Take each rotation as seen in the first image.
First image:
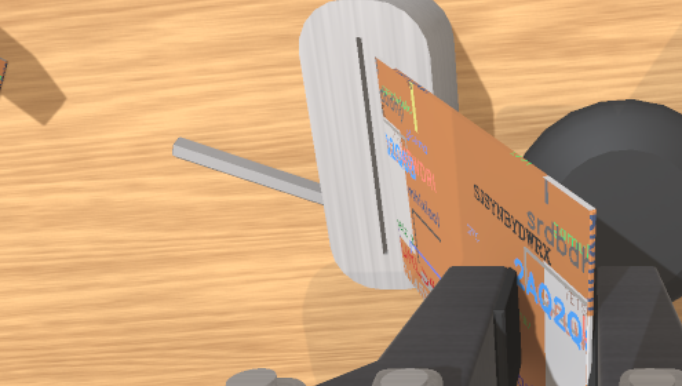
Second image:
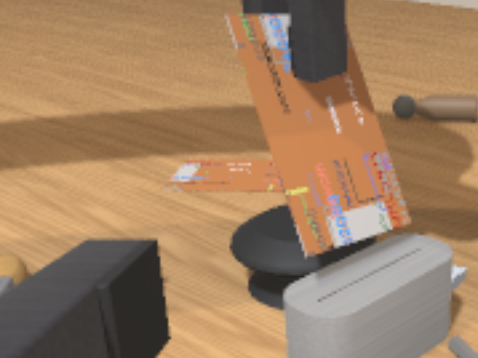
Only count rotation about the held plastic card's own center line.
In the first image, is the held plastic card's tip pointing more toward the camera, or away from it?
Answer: away
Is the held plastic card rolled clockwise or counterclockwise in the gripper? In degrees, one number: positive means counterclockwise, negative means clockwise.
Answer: -1.5
